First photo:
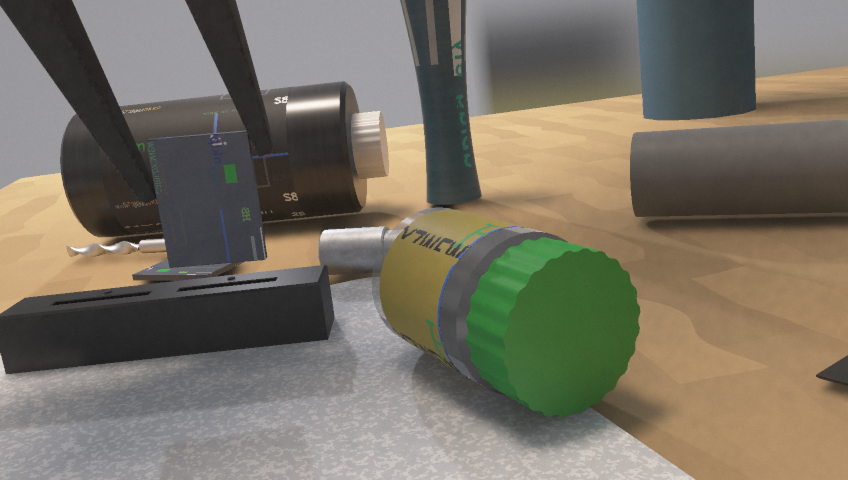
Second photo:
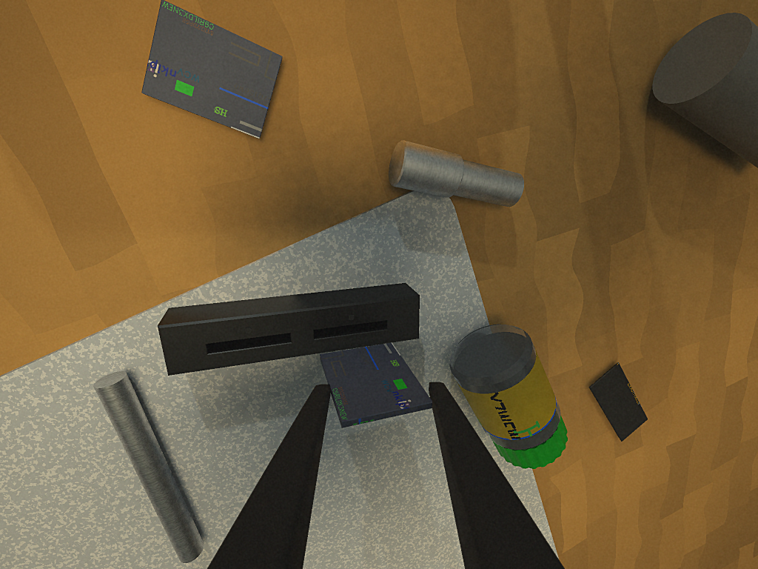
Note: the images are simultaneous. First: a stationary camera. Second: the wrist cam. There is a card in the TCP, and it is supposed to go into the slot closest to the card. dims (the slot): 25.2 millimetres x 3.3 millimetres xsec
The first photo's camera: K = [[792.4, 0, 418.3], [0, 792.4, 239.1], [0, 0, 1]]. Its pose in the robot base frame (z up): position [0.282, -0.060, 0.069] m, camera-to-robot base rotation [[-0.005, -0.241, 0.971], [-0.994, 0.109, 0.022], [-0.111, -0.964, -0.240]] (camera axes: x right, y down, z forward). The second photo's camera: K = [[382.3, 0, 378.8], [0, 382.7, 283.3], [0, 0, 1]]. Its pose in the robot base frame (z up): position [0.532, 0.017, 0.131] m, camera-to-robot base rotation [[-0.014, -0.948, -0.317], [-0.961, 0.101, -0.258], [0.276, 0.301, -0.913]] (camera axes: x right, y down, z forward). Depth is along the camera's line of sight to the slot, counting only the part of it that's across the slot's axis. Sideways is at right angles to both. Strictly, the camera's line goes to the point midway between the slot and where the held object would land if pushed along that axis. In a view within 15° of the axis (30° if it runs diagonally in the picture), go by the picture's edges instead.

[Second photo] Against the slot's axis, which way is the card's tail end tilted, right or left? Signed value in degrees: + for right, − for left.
0
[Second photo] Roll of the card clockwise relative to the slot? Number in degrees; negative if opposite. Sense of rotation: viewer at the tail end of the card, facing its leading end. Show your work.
Across its leading end, its midline runs from (319, 356) to (391, 345)
Matched to the slot, that would run from (319, 356) to (391, 345)
So it's rolled about 0°
Final answer: 0
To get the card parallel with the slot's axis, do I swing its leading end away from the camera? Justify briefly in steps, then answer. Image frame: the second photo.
Leading end at (356, 350)
30 mm back along its center line: (386, 409)
If it were straight, that would be at (383, 405)
The difference has a component of 5.6 px away from the camera
At about 3.17 px/mm, that's 5.6 / 3.17 = 1.8 mm
Its tail end leans asin(1.8 / 30) = 3° that way, so its leading end points towards the camera
Final answer: yes
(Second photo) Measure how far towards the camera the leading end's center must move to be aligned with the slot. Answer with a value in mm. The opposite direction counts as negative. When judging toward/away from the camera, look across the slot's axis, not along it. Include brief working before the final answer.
The second photo: leading end at (356, 350), slot at (351, 329)
The first photo: leading end at (218, 262), slot at (227, 284)
Let g be the gap along the axis, d the offset away from the second photo's camera, and s the offset to the right in the second photo
s ≈ -1.5 mm
In the second photo it looks 6.7 mm out along the axis: 0.46 g + 0.89 d + 0.01 s = 6.7
In the first photo it looks 5.6 mm out along the axis: 0.97 g - 0.26 d + 0.03 s = 5.6
Solving: g = 6.9 mm, d = 4.0 mm
Final answer: 4.0
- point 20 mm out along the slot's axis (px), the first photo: (213, 208)
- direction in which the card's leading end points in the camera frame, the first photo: [0.08, 0.95, 0.29]
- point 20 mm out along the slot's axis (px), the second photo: (366, 358)
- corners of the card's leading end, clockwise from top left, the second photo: (319, 353), (391, 342), (391, 347), (320, 359)
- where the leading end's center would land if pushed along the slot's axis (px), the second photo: (352, 341)
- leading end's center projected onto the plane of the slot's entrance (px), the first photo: (223, 289)
